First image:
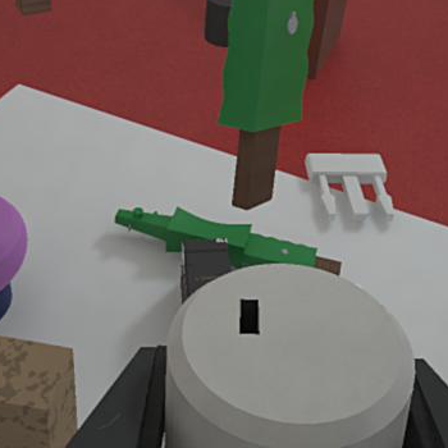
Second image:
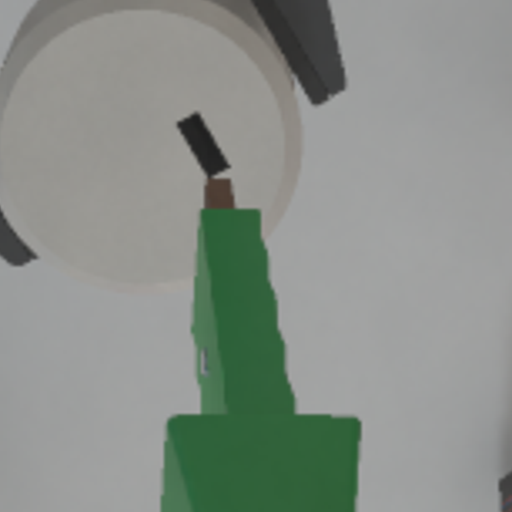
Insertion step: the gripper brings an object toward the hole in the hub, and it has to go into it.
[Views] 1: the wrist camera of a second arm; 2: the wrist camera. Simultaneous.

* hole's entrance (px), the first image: (249, 316)
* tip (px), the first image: (252, 203)
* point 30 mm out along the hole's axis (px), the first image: (265, 112)
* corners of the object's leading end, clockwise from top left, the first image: (231, 206), (257, 195), (272, 199), (246, 211)
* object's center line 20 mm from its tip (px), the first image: (269, 47)
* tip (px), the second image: (215, 206)
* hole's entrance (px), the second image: (203, 145)
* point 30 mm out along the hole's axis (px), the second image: (202, 250)
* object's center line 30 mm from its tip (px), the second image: (246, 416)
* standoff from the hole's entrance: 16.8 mm
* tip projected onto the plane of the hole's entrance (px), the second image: (214, 151)
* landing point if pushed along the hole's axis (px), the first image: (244, 310)

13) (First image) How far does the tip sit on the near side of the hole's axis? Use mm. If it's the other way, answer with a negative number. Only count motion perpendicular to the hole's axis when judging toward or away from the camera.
-1.1

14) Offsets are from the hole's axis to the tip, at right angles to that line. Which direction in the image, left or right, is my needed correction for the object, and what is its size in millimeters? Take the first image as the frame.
Right, 0.7 mm

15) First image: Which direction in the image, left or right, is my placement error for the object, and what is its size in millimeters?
Left, 0.7 mm

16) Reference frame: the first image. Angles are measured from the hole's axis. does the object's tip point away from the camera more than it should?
no

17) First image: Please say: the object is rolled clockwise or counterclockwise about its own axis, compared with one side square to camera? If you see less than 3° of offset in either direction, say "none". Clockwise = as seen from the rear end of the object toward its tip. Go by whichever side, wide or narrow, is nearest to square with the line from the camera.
clockwise

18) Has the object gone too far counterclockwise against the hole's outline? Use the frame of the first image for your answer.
No

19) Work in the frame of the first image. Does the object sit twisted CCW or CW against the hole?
It sits twisted 33° CW.

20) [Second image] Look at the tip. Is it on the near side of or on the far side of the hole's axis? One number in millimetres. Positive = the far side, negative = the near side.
0.7
